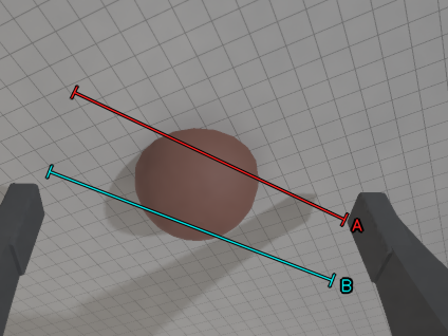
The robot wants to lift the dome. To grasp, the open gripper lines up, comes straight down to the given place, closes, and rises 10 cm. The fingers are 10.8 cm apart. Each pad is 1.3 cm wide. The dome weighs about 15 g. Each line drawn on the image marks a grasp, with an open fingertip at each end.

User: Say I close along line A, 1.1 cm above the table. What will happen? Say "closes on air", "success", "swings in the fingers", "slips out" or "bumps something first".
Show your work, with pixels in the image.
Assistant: Open fingertips: (74, 92) and (344, 219)
Way in: clear.
The fingers overlap it by 0.9 cm from their tips.
They meet a corner or a slope.
That's too steep for friction to hold.
Answer: slips out
